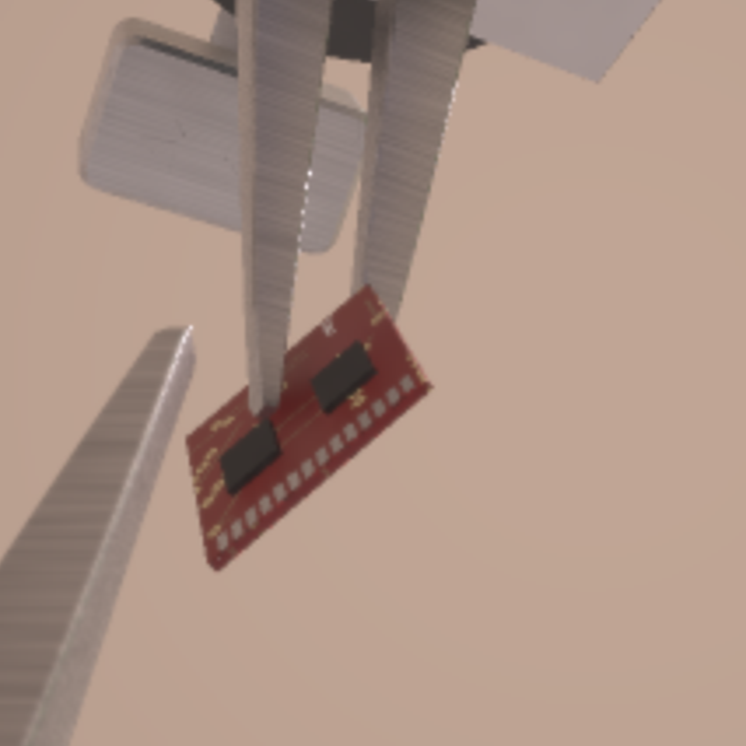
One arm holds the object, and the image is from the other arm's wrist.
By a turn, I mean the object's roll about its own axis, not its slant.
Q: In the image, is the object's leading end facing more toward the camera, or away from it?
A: toward
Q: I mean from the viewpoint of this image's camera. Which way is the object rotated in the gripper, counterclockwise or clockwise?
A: clockwise
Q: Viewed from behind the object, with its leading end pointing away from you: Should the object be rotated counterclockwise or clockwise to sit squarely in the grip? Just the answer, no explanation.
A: clockwise
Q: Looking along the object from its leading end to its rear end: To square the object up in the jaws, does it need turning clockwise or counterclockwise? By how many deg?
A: counterclockwise, 31°
